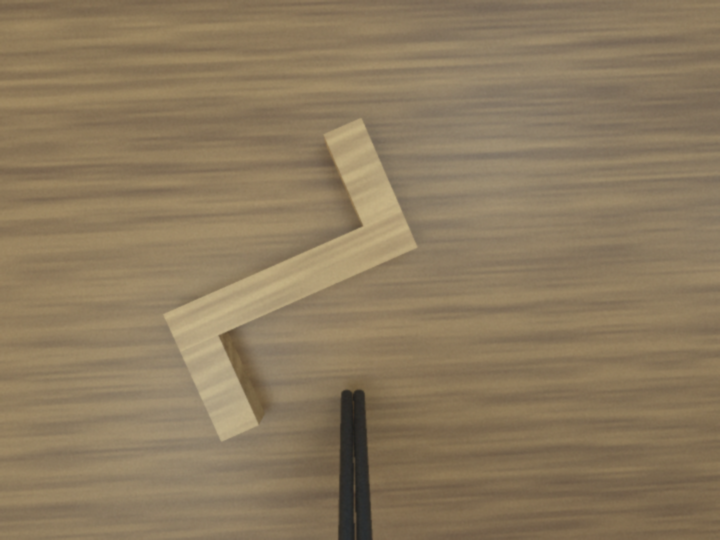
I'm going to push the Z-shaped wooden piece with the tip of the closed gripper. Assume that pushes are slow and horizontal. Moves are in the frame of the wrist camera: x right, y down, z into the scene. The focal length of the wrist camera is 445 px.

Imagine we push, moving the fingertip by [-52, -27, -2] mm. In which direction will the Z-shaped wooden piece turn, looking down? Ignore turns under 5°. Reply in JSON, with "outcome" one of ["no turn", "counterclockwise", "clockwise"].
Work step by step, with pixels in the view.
The push goes from [353, 409] to [208, 335].
In the view, it goes mostly left.
The center of mass is at [292, 279].
The push's line passes below the center of mass.
Pushing left, below the center of mass, turns it clockwise.
Answer: {"outcome": "clockwise"}

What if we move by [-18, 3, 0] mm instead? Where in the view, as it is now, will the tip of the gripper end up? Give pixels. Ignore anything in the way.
[303, 416]

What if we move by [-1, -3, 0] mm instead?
[350, 401]

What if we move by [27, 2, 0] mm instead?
[426, 414]
